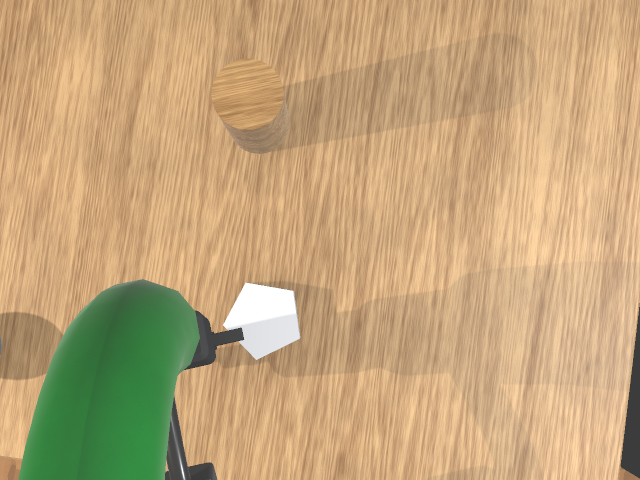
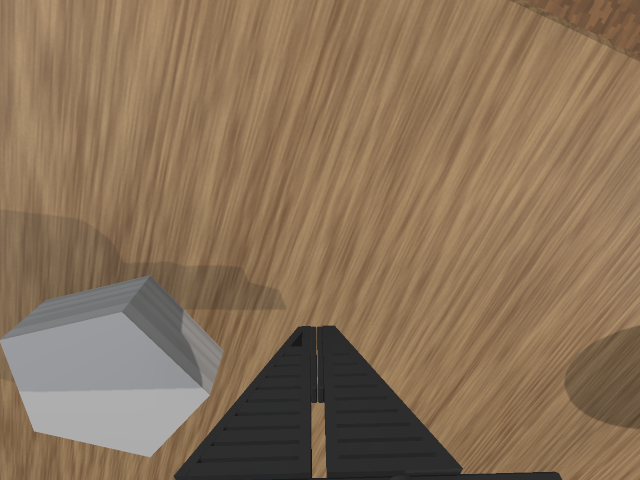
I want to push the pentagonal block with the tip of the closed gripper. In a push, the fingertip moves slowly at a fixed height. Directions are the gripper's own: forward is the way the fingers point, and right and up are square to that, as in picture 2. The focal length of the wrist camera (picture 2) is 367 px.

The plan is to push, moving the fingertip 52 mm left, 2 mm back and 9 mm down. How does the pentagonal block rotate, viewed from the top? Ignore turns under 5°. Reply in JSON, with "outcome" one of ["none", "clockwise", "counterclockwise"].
{"outcome": "none"}

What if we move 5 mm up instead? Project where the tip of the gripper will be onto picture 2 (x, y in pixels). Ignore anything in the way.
(315, 324)

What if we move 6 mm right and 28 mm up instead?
(337, 272)
